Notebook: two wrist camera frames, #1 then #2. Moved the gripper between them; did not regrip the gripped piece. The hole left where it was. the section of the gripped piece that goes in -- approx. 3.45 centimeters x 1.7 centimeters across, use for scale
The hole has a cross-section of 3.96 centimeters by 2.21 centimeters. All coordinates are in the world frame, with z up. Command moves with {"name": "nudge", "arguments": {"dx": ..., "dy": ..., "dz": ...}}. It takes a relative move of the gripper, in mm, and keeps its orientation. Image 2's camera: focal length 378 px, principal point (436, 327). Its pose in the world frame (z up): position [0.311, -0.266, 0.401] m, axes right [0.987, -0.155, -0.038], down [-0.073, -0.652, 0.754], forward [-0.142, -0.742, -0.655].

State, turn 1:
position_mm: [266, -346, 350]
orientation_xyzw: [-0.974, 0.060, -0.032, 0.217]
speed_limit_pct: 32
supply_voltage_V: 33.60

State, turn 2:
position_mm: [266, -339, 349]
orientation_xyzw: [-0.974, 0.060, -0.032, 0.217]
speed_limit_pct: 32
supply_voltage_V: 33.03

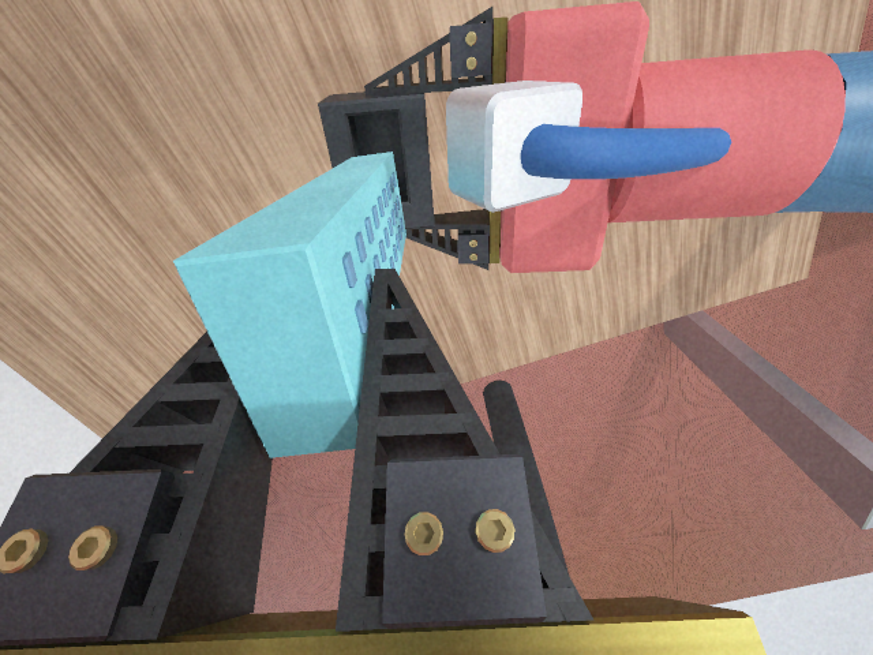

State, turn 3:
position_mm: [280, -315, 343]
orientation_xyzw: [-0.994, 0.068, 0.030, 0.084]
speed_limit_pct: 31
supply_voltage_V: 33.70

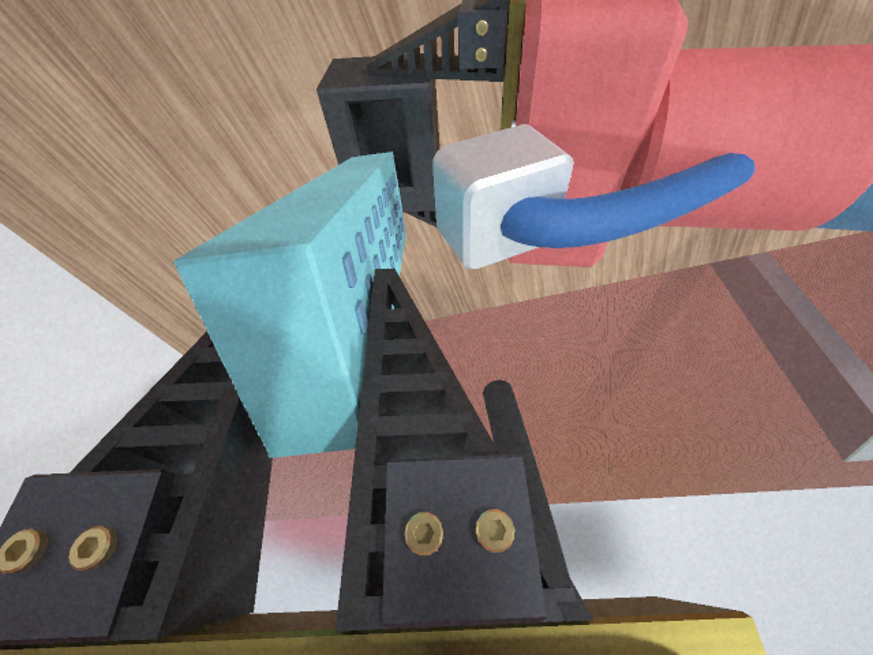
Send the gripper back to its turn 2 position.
{"name": "nudge", "arguments": {"dx": -14, "dy": -24, "dz": 6}}
